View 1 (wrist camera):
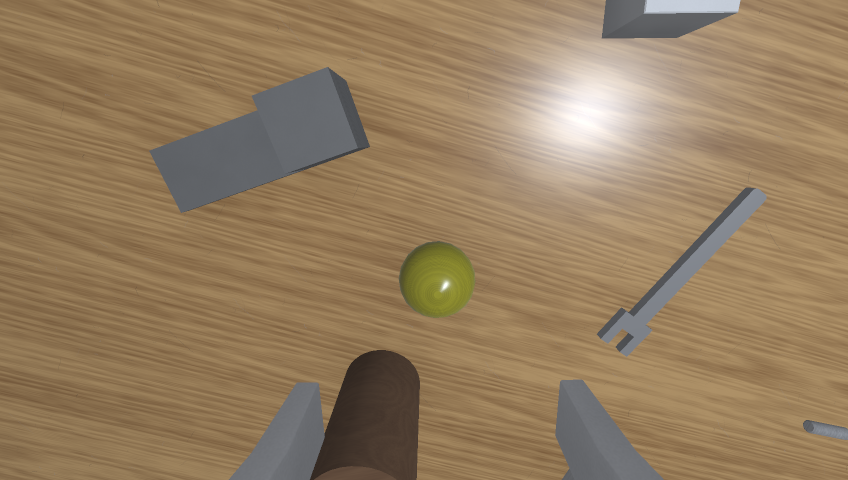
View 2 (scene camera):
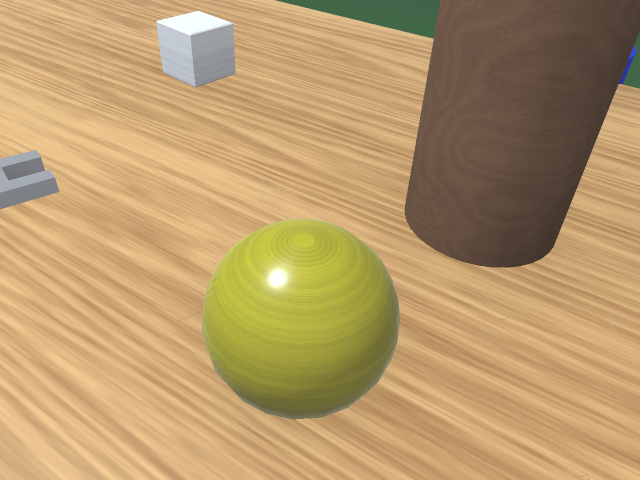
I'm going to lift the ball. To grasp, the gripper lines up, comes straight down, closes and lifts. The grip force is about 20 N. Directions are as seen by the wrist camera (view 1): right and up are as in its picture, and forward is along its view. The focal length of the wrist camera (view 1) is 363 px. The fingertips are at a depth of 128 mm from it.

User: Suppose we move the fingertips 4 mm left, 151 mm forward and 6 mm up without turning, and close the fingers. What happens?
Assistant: A finger catches its edge, and pushes it aside.
